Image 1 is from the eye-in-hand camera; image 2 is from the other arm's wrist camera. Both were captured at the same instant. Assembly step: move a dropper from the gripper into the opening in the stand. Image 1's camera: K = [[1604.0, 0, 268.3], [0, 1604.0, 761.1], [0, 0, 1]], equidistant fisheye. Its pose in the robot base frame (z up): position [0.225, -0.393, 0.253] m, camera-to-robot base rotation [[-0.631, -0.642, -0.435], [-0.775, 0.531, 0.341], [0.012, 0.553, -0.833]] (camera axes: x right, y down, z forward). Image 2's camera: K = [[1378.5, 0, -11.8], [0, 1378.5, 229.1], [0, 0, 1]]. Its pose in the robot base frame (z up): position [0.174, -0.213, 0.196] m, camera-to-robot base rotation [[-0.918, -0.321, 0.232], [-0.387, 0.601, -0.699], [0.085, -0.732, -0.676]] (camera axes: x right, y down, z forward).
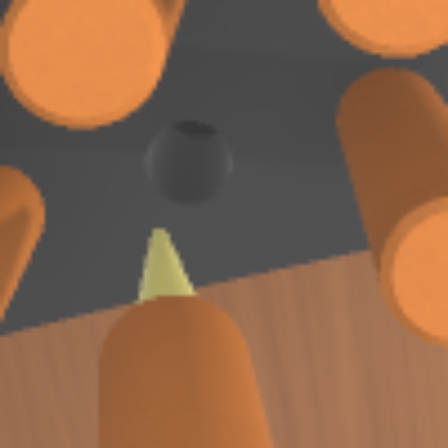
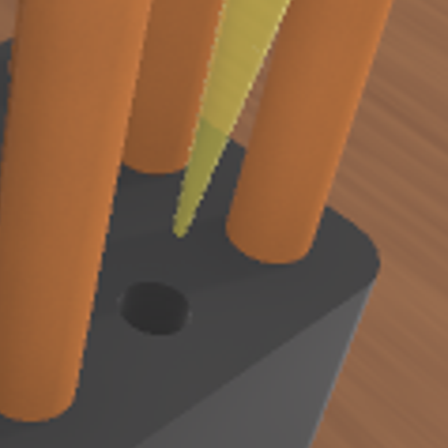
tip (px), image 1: (159, 234)
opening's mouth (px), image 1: (189, 163)
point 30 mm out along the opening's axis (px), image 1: (179, 220)
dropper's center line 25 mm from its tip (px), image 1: (166, 297)
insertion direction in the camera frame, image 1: [-0.01, -0.55, 0.83]
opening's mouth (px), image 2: (154, 308)
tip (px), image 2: (178, 232)
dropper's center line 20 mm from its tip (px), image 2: (217, 115)
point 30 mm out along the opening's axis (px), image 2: (191, 153)
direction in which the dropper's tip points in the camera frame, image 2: [-0.16, 0.75, 0.65]
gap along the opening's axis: 20 mm
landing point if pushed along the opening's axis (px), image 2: (154, 332)
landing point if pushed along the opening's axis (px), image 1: (167, 195)
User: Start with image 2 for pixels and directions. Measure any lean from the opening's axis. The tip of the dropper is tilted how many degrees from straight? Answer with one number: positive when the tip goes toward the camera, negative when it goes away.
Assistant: +3°
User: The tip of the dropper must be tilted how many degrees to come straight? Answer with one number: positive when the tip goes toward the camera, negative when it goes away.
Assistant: -3°
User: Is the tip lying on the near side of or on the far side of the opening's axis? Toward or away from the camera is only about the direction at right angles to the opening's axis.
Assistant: near side
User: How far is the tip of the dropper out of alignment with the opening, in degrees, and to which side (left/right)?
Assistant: 4 degrees, left
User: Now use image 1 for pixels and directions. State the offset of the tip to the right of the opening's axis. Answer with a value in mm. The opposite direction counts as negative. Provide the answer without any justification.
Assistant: -3
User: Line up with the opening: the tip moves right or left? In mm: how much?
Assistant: right, 3 mm
